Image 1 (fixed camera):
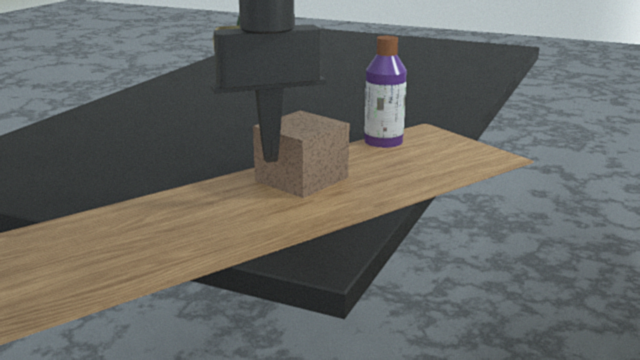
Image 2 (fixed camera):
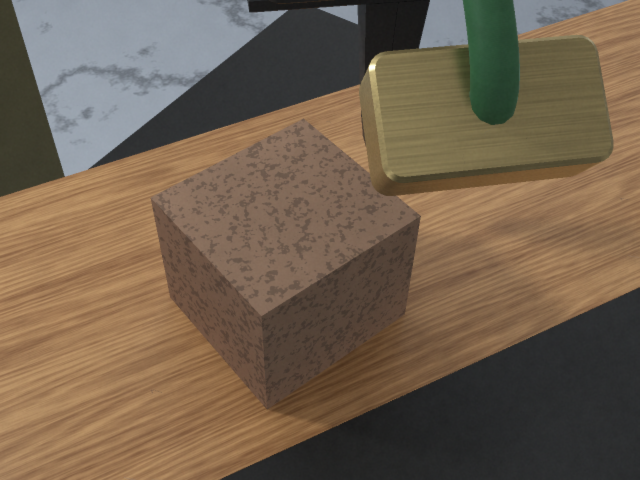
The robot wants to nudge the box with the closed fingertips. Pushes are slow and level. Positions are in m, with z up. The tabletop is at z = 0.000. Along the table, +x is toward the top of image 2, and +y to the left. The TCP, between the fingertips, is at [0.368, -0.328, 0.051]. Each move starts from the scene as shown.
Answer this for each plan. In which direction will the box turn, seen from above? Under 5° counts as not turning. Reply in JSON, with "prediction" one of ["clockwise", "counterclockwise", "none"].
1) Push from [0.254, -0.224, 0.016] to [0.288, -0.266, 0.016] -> {"prediction": "none"}
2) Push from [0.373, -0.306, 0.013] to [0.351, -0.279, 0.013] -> {"prediction": "counterclockwise"}
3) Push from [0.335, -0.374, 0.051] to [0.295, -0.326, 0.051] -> {"prediction": "clockwise"}
